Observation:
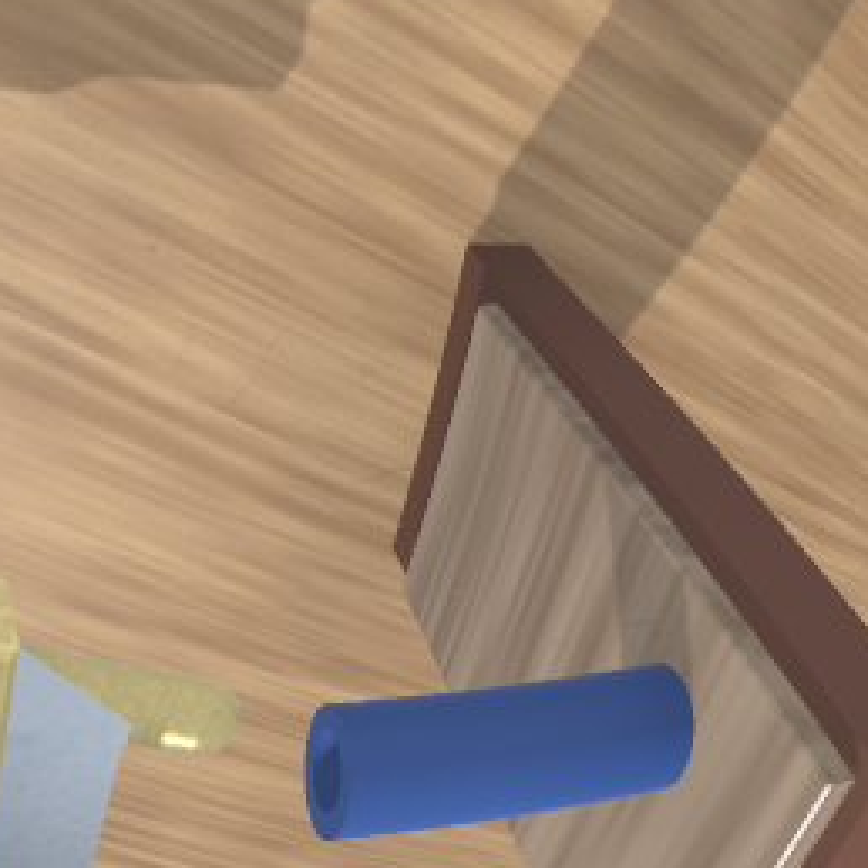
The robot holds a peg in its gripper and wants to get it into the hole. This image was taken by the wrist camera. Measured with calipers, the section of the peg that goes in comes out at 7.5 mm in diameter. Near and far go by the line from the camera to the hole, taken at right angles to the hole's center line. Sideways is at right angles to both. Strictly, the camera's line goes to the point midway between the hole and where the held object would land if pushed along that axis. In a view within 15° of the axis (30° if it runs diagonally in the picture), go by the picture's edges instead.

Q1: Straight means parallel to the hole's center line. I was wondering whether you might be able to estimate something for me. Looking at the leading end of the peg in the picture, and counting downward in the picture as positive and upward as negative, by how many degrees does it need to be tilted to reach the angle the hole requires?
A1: -13°
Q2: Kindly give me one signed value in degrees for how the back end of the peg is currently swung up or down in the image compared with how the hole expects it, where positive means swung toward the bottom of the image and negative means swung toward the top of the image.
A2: -13°
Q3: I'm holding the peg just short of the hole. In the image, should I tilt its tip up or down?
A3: Up
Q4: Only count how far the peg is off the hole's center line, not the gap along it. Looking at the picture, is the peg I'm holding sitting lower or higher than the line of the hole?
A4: higher
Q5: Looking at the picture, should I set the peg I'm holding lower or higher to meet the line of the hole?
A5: lower
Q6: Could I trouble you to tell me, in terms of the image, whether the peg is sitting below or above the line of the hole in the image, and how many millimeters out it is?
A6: Above, 5.2 mm
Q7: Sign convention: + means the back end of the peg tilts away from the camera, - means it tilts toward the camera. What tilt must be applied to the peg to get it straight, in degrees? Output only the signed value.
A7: -11
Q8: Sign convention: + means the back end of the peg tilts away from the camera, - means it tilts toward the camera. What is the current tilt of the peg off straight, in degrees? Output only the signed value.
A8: +11
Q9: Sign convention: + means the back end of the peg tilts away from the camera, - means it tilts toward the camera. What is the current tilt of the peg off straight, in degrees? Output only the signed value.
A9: +11
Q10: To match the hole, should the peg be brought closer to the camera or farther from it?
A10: Closer
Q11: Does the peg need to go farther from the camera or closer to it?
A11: Closer to the camera, by 5.1 mm.
